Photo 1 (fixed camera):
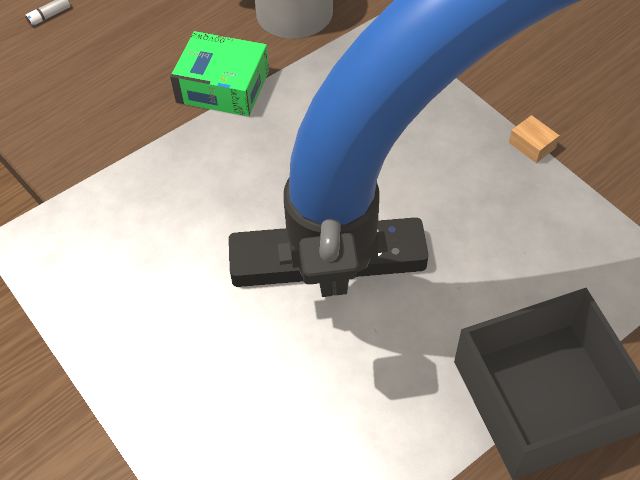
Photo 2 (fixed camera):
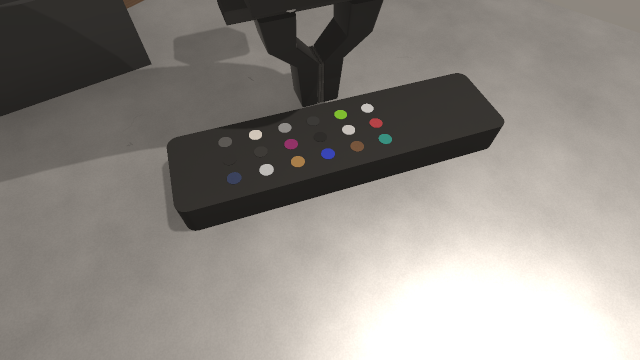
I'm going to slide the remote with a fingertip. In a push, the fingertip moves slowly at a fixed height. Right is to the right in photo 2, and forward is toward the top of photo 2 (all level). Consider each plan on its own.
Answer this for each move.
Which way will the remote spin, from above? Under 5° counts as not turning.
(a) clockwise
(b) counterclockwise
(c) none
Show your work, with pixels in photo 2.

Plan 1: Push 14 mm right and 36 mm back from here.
Center of mass: (340, 143)
Path: (315, 93) to (340, 139)
The line of the push goes through the center of mass.
That leaves almost no lever to turn it.
Answer: c

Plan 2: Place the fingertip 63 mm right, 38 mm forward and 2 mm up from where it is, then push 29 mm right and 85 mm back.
Center of mass: (340, 143)
Path: (410, 53) to (488, 152)
Looking along the push, its line passes 71 mm left of the center of mass.
Pushing on the left turns it clockwise.
Answer: a

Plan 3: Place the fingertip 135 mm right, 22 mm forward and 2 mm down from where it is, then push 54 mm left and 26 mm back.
Center of mass: (340, 143)
Path: (522, 75) to (448, 102)
Looking along the push, its line passes 1 mm right of the center of mass.
That leaves almost no lever to turn it.
Answer: c

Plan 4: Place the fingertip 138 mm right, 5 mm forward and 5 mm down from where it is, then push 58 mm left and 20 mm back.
Center of mass: (340, 143)
Path: (533, 96) to (448, 118)
The line of the push goes through the center of mass.
That leaves almost no lever to turn it.
Answer: c

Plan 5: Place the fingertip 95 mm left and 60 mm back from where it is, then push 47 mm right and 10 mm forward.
Center of mass: (340, 143)
Path: (127, 172) to (223, 157)
The line of the push goes through the center of mass.
That leaves almost no lever to turn it.
Answer: c

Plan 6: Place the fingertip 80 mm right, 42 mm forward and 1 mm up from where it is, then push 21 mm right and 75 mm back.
Center of mass: (340, 143)
Path: (433, 51) to (495, 134)
Looking along the push, its line passes 85 mm left of the center of mass.
Pushing on the left turns it clockwise.
Answer: a

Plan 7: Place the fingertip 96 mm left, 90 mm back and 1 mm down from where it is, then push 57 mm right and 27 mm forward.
Center of mass: (340, 143)
Path: (106, 225) to (237, 178)
The line of the push goes through the center of mass.
That leaves almost no lever to turn it.
Answer: c

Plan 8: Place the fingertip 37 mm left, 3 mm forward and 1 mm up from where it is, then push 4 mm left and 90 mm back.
Center of mass: (340, 143)
Path: (254, 88) to (224, 218)
Looking along the push, its line passes 53 mm right of the center of mass.
Pushing on the right turns it counterclockwise.
Answer: b
